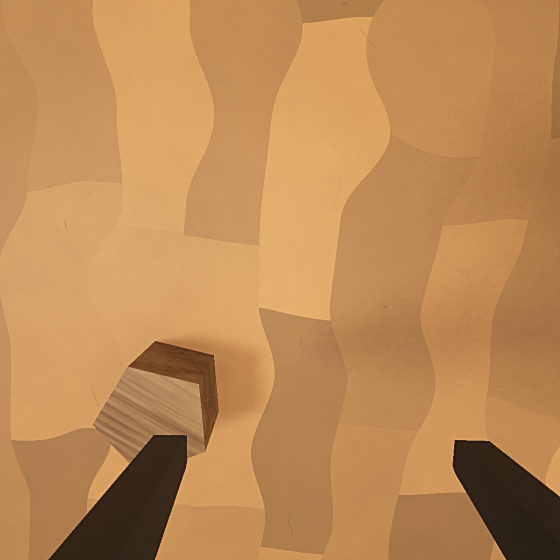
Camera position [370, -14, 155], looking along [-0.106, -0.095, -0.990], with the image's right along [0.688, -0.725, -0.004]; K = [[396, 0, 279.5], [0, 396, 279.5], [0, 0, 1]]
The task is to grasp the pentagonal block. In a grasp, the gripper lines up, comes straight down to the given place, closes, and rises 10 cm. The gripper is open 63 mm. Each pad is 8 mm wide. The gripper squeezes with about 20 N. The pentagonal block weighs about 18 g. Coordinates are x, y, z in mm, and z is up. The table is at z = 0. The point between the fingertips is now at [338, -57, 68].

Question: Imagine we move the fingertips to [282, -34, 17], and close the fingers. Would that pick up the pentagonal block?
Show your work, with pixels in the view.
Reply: Open fingertips: [73, 432] and [242, 435]
Their height above the table: 17 mm
Way in: clear.
The fingers overlap it by 12 mm from their tips.
Width at the pads: 33 mm
Once gripped, the pads press on it about 20° from head-on.
Weight: about 18 g
Center of mass: [165, 401], 12 mm horizontally from the middle of where it's gripped
The pads can hold that.
Answer: Yes

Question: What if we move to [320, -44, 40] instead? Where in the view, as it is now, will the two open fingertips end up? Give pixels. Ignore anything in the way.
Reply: [138, 409] and [343, 413]

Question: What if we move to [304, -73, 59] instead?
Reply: [155, 546] and [386, 551]
